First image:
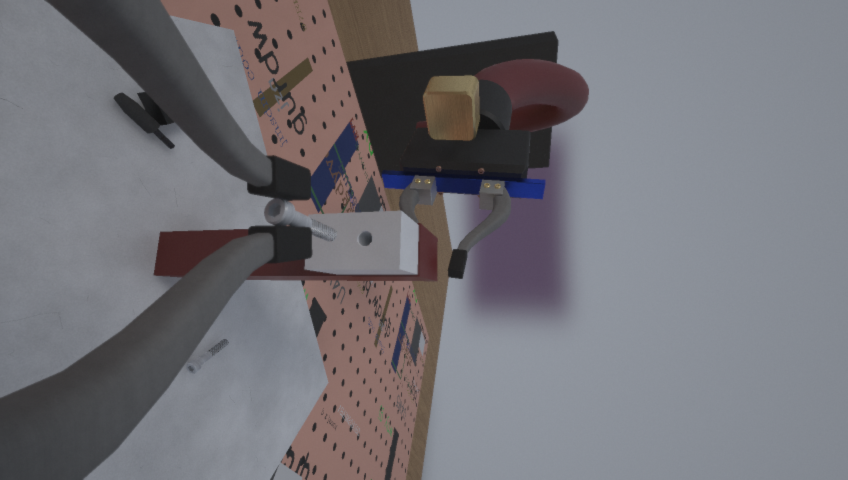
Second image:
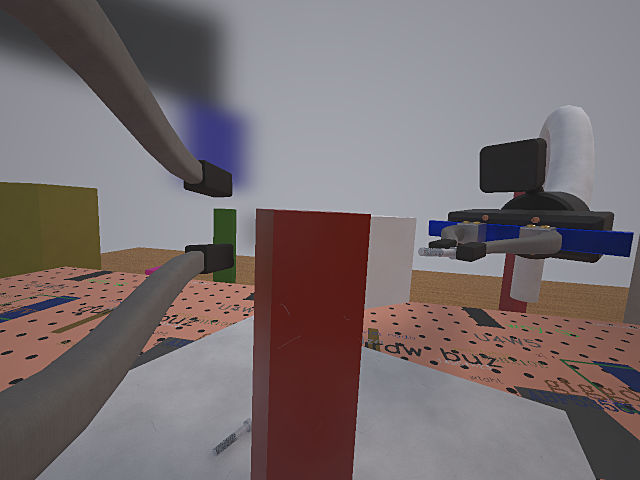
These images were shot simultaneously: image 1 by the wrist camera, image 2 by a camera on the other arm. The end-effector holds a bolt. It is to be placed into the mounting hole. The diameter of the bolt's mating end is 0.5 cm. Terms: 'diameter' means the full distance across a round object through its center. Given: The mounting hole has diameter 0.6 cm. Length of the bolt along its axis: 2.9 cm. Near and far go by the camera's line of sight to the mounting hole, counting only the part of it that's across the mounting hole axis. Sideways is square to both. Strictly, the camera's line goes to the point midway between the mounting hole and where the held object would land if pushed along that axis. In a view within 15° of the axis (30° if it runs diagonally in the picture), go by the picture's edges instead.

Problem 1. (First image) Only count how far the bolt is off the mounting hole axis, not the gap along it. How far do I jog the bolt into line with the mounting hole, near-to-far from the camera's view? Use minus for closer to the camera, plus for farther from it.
-3.0 mm
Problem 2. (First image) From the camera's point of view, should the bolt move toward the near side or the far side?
Toward the near side.
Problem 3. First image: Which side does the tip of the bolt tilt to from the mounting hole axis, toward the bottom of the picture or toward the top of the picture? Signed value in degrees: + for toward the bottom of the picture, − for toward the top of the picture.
2.0
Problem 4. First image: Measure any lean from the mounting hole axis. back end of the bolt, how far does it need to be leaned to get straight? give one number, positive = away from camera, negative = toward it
-4.1°
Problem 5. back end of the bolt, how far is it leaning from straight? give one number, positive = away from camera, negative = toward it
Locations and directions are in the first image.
+4.1°
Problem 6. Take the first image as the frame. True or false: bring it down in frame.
False
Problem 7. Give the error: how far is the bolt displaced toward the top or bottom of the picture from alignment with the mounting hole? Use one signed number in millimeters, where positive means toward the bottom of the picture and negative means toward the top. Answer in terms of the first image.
+3.5 mm
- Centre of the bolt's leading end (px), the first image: (331, 235)
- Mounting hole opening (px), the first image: (364, 238)
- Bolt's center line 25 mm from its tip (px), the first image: (284, 214)
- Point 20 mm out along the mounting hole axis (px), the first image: (342, 229)
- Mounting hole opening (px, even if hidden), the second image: (397, 245)
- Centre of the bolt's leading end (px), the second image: (421, 251)
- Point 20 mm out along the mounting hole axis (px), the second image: (424, 245)
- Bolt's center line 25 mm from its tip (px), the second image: (452, 253)
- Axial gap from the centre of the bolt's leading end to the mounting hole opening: 20.3 mm
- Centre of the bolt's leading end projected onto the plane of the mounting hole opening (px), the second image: (393, 253)
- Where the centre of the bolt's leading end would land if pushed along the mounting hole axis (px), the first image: (355, 244)
